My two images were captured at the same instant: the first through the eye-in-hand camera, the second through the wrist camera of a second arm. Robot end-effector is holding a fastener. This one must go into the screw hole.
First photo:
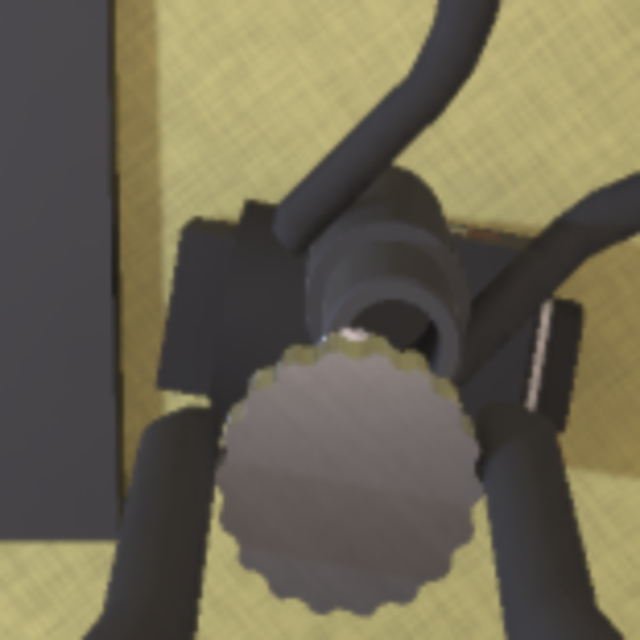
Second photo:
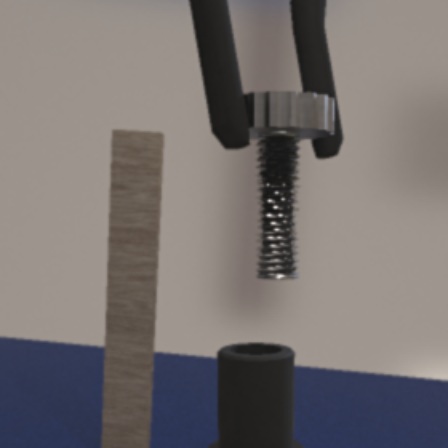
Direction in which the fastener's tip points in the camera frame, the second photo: [0.00, 0.98, 0.18]
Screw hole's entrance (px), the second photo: (255, 349)
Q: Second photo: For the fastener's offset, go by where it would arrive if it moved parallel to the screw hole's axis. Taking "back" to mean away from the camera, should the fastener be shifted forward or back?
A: forward
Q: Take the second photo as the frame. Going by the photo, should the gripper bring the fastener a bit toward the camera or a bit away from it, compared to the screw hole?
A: A bit toward the camera, 2 mm.
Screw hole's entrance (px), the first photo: (392, 348)
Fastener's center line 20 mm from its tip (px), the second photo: (278, 122)
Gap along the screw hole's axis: 10 mm
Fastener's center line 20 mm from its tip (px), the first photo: (349, 469)
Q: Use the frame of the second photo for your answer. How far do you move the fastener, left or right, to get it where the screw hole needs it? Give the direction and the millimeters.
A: 3 mm left
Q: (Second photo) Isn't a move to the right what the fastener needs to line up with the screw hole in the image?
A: No
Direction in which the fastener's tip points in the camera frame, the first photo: [-0.02, -0.06, 1.00]
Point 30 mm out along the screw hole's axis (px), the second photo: (255, 116)
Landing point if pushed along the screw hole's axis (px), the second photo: (276, 346)
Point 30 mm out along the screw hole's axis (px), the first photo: (408, 487)
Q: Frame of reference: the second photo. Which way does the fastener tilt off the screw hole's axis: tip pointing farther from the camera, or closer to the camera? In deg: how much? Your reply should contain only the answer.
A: 0 deg
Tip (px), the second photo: (277, 277)
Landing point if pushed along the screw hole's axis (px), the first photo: (347, 336)
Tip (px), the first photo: (348, 371)
